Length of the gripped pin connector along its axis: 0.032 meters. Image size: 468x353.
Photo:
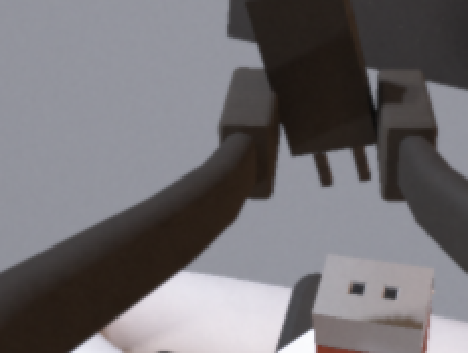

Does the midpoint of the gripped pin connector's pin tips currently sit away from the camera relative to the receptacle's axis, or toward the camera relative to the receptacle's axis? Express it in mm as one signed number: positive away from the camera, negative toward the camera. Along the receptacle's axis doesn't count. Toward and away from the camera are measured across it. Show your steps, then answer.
Tip at (346, 180), receptacle at (374, 290)
Gap along the axis ≈ 23.8 mm
Pushed straight in, it lands at (349, 284)
Its miss has a component of 6.5 px away from the camera
Scale that way ≈ 5.32 px/mm
Offset = 6.5 / 5.32 = 1.2 mm
=> 1.2
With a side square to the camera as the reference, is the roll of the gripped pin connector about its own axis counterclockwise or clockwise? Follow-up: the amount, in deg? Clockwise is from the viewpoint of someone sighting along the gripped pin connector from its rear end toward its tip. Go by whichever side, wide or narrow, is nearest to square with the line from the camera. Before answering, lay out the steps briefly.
Across its tip, its midline runs from (322, 183) to (370, 176)
Square to the camera, that would run from (322, 186) to (370, 173)
So it's rolled about 10° clockwise
=> clockwise, 10°
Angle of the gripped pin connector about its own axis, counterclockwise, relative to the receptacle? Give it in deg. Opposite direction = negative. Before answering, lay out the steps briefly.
Across its tip, its midline runs from (322, 183) to (370, 176)
Matched to the receptacle, that would run from (322, 180) to (370, 179)
So it's rolled about 11° counterclockwise
=> 11
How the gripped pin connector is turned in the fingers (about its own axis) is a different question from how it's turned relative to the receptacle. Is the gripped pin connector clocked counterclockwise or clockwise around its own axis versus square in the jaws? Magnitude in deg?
clockwise, 1°
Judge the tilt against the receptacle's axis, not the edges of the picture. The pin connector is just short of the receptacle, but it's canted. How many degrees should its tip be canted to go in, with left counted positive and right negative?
+10°
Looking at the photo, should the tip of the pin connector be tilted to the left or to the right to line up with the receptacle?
To the left.
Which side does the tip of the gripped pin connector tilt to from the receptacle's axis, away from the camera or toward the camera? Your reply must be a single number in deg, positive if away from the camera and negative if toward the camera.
-6
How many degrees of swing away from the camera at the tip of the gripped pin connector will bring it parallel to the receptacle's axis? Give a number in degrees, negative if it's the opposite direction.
6
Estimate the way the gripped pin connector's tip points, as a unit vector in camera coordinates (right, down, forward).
[0.21, 0.81, 0.55]
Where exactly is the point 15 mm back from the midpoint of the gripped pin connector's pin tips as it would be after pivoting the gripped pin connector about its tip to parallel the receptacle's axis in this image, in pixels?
(343, 98)
